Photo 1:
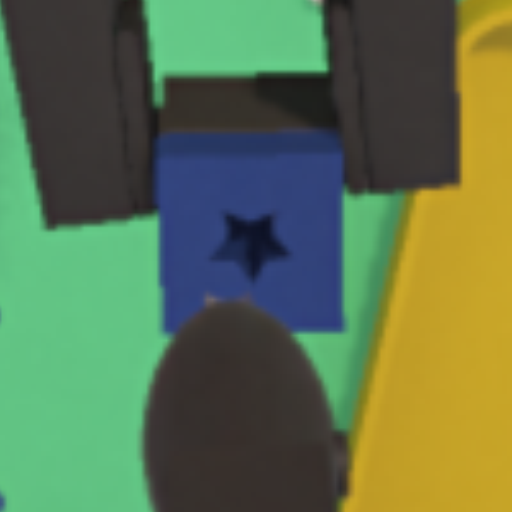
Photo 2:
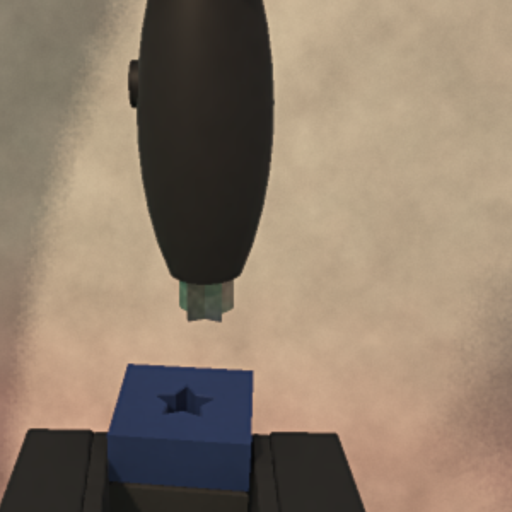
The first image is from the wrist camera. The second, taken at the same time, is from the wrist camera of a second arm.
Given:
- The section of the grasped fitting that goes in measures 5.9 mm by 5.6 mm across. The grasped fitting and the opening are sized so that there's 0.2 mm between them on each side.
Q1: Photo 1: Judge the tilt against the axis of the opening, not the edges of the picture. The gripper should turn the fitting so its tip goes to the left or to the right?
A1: So the tip goes to the right.
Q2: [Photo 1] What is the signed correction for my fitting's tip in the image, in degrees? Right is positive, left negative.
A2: 2°
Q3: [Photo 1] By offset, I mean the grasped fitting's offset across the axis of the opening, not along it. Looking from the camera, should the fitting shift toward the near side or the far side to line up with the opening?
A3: Near side
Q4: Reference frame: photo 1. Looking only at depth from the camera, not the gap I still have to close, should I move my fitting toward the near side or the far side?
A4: Toward the near side.
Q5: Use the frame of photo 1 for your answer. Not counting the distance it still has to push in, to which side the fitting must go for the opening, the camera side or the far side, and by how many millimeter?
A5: To the camera side, 2.4 mm.
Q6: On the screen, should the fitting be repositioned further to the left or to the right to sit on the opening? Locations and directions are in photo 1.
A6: It should be repositioned further to the right.
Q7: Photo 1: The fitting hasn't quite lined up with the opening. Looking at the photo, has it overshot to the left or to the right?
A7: It has overshot to the left.
